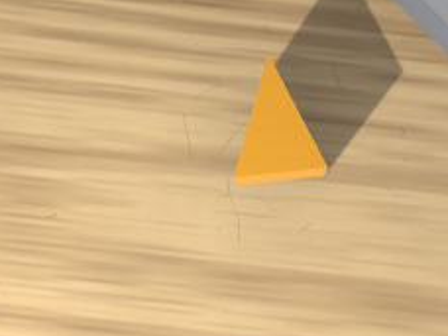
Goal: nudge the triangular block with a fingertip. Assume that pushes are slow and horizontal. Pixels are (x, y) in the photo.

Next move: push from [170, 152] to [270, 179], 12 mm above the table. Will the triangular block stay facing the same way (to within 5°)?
No.
